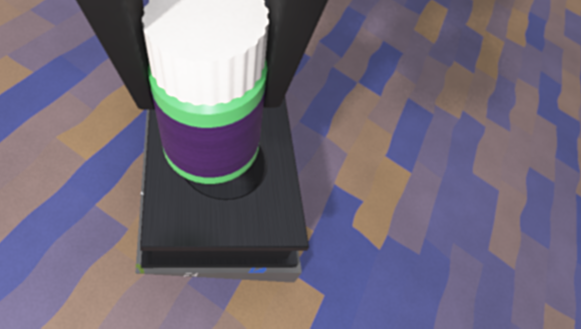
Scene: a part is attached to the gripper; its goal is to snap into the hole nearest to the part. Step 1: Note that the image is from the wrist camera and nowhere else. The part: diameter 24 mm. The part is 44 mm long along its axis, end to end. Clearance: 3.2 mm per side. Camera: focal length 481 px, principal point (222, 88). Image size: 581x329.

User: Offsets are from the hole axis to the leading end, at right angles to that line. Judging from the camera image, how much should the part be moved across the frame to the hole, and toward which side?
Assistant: 4.3 mm toward the right
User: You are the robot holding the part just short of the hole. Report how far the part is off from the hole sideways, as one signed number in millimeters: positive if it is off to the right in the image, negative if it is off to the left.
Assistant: -4.3 mm
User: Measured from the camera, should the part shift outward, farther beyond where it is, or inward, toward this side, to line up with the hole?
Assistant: Outward
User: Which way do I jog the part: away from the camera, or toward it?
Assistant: away
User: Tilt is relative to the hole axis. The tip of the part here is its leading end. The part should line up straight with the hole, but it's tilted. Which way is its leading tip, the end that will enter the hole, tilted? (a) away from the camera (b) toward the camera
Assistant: a
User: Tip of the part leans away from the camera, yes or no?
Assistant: Yes
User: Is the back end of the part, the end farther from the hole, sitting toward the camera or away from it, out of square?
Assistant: Toward the camera
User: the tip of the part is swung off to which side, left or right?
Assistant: right
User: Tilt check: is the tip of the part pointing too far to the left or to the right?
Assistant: right
